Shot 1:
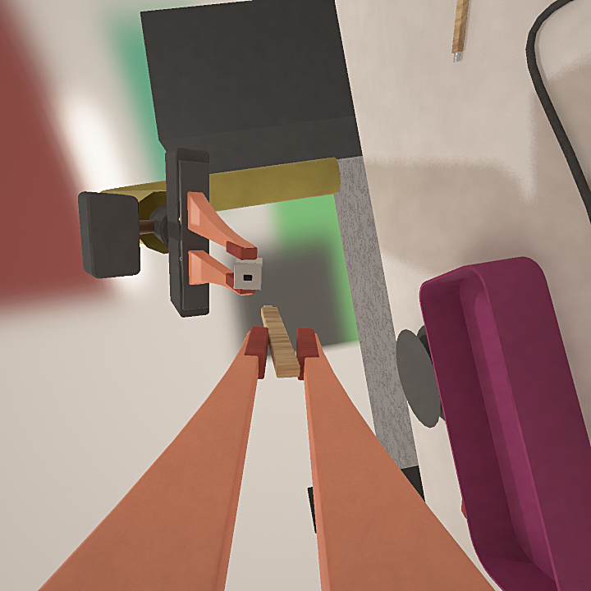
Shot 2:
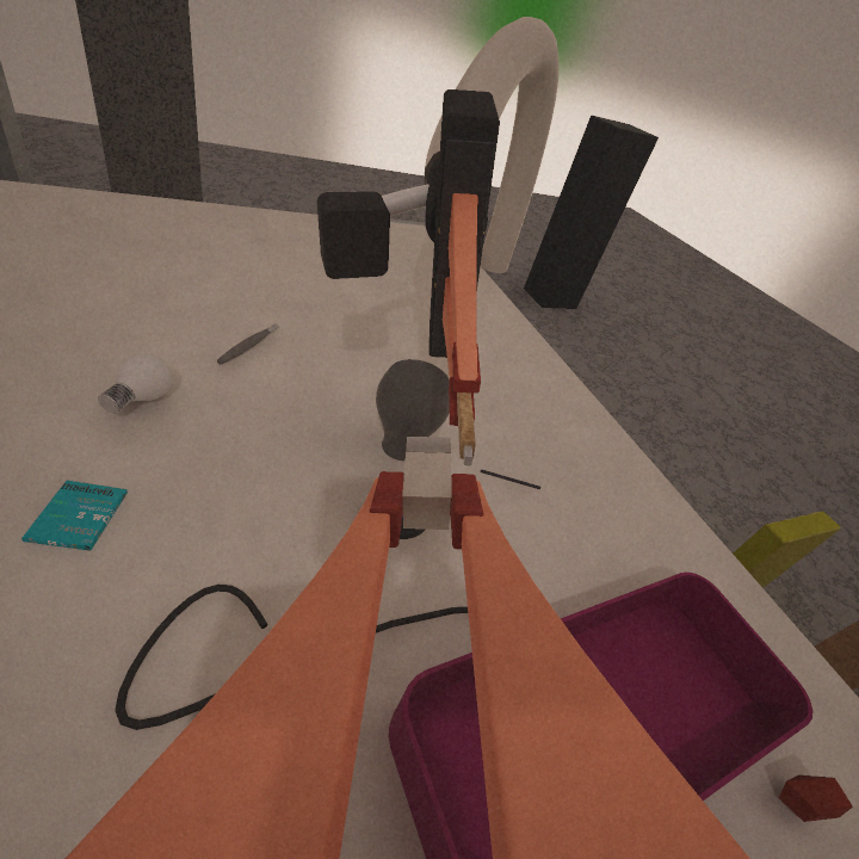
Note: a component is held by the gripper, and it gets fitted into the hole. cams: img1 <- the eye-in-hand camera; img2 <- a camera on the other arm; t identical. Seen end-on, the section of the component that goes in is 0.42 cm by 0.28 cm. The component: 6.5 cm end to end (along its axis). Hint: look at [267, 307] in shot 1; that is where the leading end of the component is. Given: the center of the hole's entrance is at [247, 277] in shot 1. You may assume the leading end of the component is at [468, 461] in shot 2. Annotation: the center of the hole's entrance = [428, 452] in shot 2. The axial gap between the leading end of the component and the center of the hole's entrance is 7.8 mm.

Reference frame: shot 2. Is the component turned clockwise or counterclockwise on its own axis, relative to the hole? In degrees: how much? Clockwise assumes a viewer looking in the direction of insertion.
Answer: Unclear from this view: somewhere between 6 degrees clockwise and 24 degrees counterclockwise. A closer look or another angle would help.

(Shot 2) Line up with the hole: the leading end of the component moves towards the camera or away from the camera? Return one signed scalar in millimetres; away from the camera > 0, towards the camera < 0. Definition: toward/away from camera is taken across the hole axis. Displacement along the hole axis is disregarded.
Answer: -12.3

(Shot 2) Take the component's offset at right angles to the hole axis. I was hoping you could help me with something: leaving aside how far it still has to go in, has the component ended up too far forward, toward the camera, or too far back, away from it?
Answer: back

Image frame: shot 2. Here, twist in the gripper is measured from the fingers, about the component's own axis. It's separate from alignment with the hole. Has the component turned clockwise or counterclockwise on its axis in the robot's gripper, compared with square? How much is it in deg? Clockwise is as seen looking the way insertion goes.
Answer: Hard to tell from this view: somewhere between 11 degrees clockwise and 19 degrees counterclockwise. I'd look again from closer, or from another side.

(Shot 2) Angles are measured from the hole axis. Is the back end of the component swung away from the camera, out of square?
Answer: Yes

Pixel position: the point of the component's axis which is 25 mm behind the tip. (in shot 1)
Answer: [273, 326]

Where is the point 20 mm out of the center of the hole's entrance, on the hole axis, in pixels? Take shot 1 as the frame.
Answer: [245, 288]

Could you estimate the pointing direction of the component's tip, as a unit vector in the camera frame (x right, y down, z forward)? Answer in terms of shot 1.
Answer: [-0.19, -0.30, 0.93]

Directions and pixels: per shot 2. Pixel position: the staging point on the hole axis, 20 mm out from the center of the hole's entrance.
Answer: [429, 411]

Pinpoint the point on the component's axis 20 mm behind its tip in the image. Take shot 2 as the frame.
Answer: [465, 426]

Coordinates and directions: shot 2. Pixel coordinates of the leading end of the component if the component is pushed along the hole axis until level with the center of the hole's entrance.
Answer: [469, 478]

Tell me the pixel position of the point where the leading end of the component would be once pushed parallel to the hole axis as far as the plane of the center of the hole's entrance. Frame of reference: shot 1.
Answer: [267, 303]

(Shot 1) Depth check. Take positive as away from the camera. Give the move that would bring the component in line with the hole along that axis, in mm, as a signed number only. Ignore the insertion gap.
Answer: -13.6
